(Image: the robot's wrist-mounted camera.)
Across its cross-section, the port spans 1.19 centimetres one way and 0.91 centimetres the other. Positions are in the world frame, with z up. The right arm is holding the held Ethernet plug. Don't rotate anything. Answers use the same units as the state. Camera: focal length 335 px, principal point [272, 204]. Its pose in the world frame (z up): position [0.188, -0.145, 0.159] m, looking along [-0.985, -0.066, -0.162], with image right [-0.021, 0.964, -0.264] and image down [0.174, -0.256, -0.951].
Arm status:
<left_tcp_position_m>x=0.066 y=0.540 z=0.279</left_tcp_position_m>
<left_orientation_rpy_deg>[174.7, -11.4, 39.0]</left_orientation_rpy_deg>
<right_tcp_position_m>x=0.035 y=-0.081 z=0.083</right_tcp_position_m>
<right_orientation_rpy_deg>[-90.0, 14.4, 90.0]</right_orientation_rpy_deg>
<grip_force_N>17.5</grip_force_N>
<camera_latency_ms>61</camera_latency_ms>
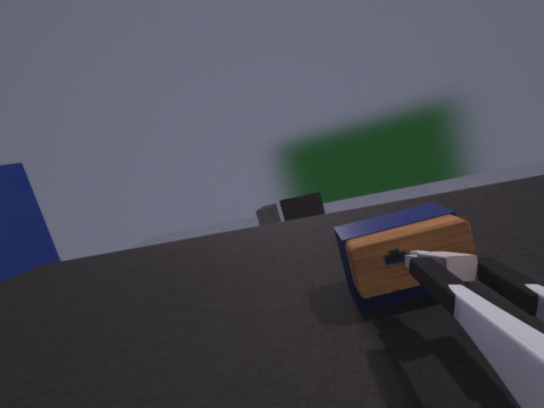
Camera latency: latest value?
61 ms
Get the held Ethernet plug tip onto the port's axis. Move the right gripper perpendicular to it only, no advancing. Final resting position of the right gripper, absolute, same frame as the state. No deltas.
x=0.035 y=-0.089 z=0.083
